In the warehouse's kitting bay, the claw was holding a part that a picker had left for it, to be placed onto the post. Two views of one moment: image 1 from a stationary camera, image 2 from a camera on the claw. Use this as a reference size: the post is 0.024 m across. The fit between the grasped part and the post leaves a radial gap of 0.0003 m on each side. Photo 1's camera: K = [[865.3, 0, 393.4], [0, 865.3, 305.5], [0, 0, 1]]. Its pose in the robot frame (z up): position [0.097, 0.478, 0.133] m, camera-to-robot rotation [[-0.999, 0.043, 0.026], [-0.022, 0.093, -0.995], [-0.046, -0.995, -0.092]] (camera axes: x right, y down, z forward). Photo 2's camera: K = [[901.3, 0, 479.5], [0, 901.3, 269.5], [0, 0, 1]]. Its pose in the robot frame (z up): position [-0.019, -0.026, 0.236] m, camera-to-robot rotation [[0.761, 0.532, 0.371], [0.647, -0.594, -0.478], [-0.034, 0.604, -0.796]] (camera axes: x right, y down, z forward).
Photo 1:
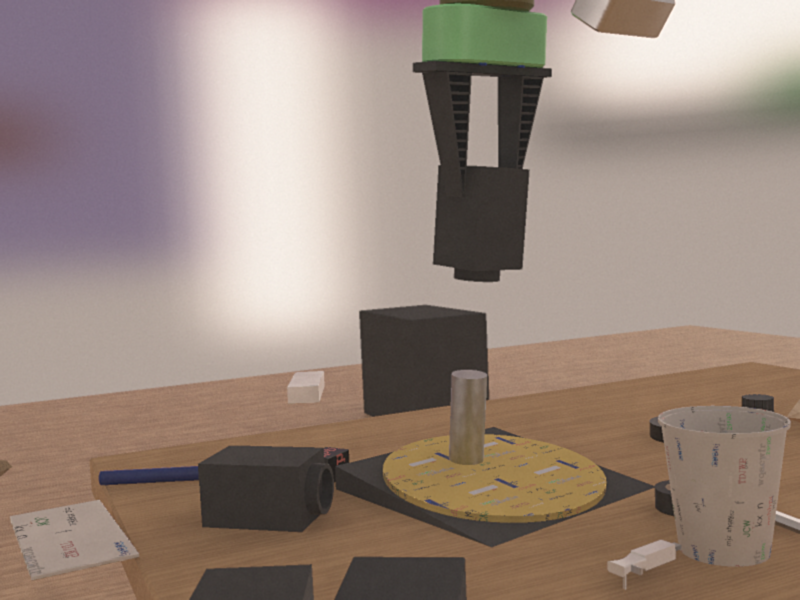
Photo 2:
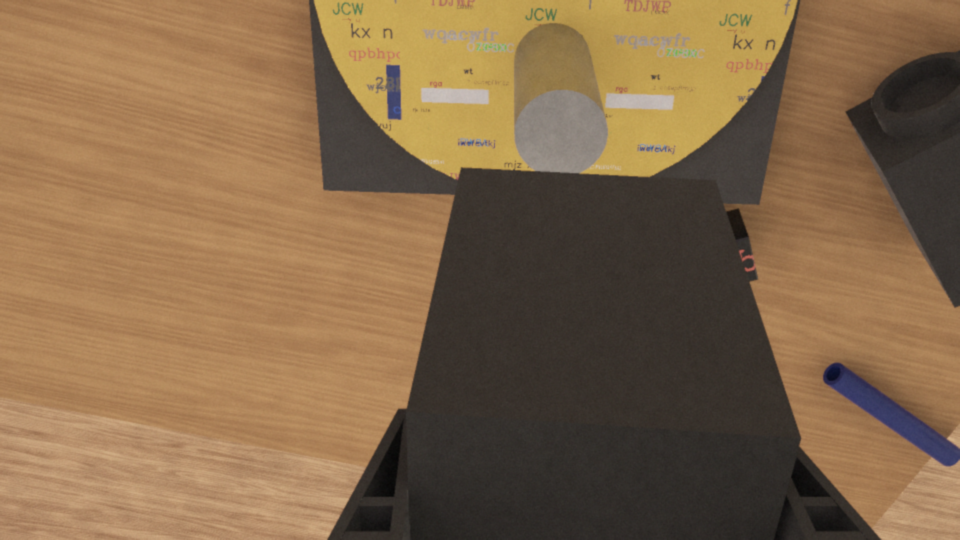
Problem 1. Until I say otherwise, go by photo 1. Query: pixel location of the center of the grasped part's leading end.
(476, 279)
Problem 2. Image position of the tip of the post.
(469, 374)
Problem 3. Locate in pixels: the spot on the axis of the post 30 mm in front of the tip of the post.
(471, 331)
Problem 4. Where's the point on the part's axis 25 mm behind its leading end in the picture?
(479, 241)
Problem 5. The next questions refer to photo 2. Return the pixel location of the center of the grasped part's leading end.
(577, 248)
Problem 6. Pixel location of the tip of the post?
(560, 134)
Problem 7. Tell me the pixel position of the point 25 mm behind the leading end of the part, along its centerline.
(579, 323)
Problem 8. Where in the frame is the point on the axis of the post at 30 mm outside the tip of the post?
(566, 185)
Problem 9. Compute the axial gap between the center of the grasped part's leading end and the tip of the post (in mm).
65 mm
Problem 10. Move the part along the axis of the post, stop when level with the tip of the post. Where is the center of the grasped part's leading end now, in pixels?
(562, 122)
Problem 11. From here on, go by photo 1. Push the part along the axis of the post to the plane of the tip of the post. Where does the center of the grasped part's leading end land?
(472, 375)
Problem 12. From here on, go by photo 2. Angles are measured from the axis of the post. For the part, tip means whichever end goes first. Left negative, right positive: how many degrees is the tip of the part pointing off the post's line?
3°
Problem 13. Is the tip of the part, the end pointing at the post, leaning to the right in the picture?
Yes
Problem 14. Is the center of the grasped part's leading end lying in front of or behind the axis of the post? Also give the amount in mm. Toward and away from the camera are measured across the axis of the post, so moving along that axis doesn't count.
In front, 3 mm
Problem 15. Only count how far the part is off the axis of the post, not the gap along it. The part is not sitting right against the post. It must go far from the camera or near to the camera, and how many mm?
Far from the camera, by 3 mm.
